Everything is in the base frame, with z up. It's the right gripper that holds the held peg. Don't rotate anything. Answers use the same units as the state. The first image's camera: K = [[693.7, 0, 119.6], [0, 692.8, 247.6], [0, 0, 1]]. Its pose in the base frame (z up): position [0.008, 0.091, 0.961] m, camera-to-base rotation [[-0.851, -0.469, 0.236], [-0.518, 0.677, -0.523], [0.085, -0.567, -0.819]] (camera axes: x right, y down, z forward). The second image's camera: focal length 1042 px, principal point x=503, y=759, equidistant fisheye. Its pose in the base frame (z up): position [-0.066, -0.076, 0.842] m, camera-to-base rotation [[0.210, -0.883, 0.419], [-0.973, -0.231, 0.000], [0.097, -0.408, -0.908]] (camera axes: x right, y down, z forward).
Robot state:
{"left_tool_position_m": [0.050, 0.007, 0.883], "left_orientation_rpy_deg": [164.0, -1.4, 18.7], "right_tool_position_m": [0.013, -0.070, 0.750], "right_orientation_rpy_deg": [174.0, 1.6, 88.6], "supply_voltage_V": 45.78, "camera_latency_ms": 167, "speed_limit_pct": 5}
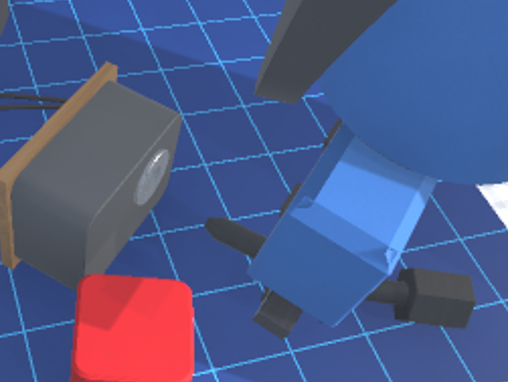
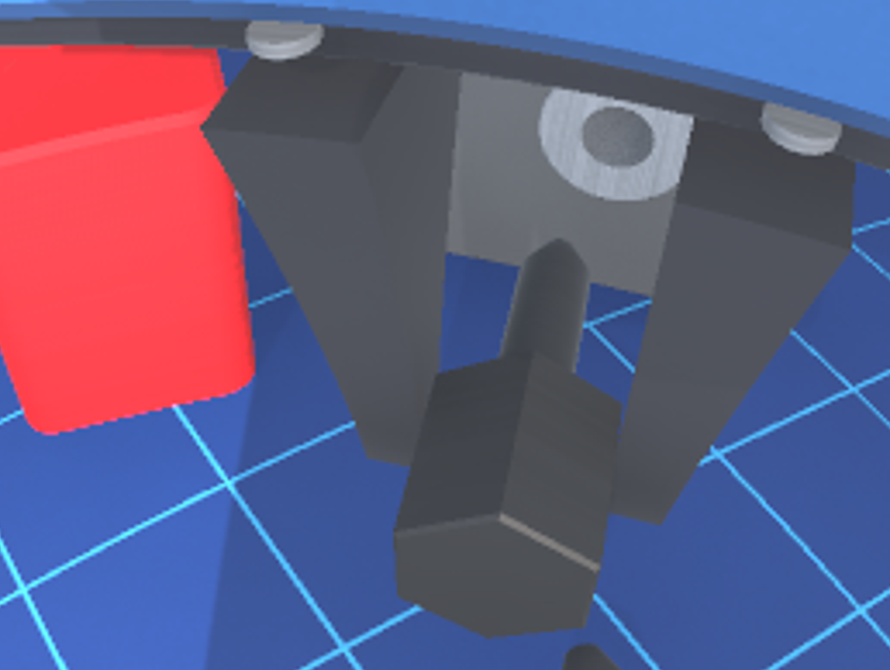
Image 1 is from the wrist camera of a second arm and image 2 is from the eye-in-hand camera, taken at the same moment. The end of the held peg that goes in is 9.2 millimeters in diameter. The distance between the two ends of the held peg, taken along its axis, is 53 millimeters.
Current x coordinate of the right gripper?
0.013 m
